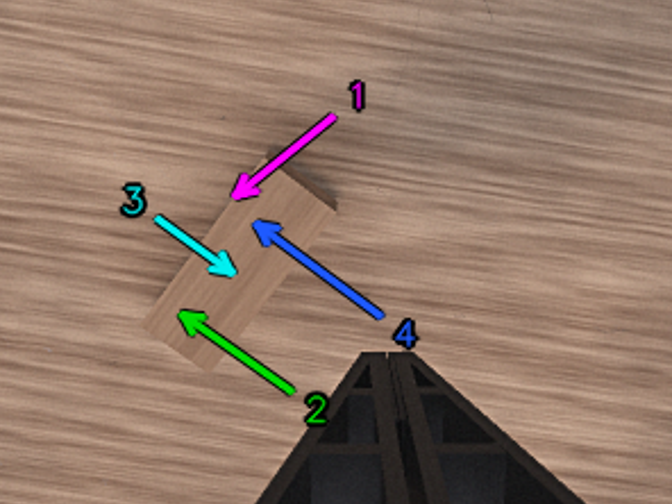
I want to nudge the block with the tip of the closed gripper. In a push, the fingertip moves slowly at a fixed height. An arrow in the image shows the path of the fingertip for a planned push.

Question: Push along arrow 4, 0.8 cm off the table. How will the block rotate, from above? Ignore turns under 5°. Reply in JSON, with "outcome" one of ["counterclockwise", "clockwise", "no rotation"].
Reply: {"outcome": "counterclockwise"}
